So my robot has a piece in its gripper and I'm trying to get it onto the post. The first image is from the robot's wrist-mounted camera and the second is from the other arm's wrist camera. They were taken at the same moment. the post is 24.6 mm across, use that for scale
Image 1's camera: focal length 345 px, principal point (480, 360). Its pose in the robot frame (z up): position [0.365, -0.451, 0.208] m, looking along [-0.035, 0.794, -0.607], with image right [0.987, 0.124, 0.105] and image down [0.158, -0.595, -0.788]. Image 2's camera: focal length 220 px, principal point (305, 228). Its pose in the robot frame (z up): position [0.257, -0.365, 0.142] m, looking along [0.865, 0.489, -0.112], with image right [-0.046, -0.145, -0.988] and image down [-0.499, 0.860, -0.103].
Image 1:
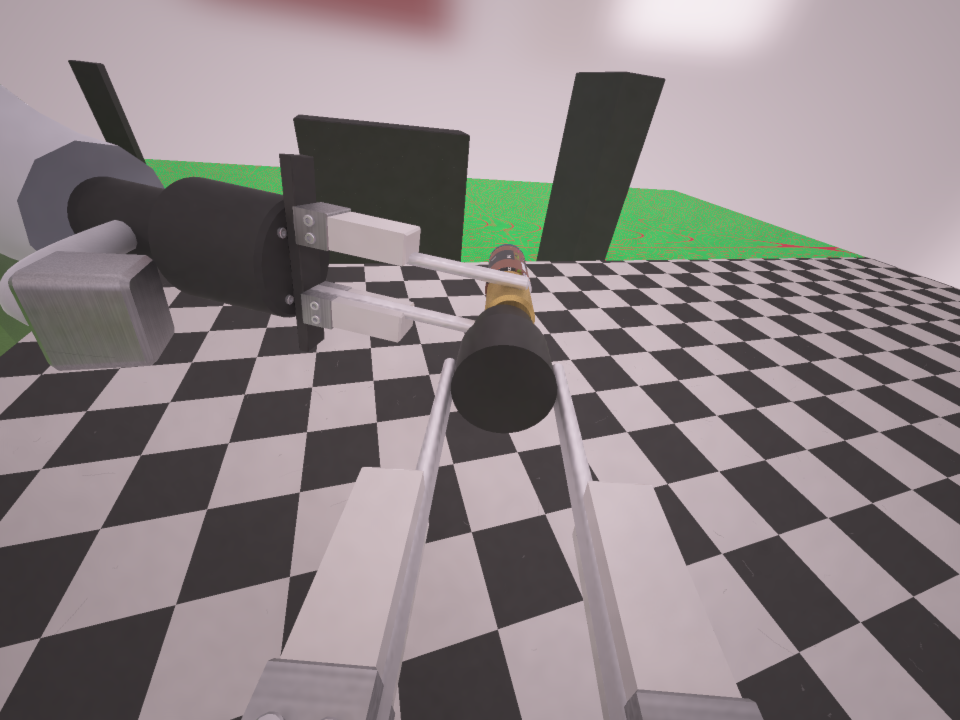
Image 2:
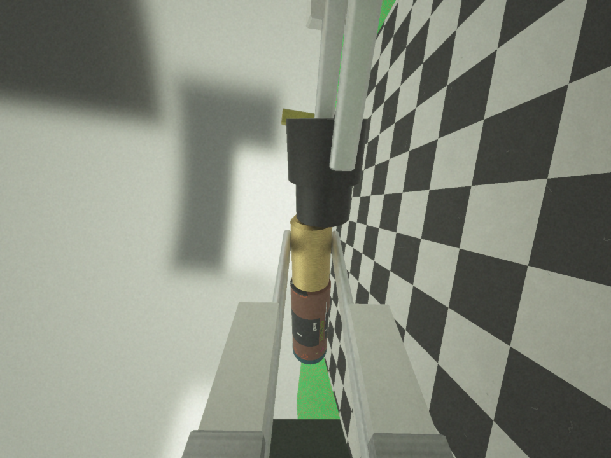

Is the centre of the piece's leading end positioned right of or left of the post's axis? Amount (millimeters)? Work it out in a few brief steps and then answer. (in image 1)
Leading end at (503, 333), post at (509, 321)
Gap along the axis ≈ 1.9 mm
Pushed straight on, it lands at (503, 332)
Its miss has a component of 6.1 px left
Scale that way ≈ 2.1 px/mm
Offset = 6.1 / 2.1 = 2.9 mm
Answer: left, 2.9 mm
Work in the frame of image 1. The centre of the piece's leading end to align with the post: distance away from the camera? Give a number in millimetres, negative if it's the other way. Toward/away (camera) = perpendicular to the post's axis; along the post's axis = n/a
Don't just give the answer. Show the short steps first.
Image 1: leading end at (503, 333), post at (509, 321)
Image 2: leading end at (322, 215), post at (311, 217)
Let g be the gap along the axis, d the offset away from image 1's camera, and s the offset to the right in image 1
s ≈ -2.9 mm
In image 1 it looks 5.9 mm out along the axis: 0.38 g + 0.92 d + 0.02 s = 5.9
In image 2 it looks 1.1 mm out along the axis: 0.91 g + 0.1 d + 0.4 s = 1.1
Solving: g = 1.9 mm, d = 5.7 mm
Answer: -5.7
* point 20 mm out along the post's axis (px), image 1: (510, 339)
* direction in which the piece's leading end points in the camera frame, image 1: [0.06, -0.48, 0.87]
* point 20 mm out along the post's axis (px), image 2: (312, 183)
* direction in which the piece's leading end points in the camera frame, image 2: [0.00, 0.89, 0.46]
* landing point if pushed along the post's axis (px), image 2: (322, 218)
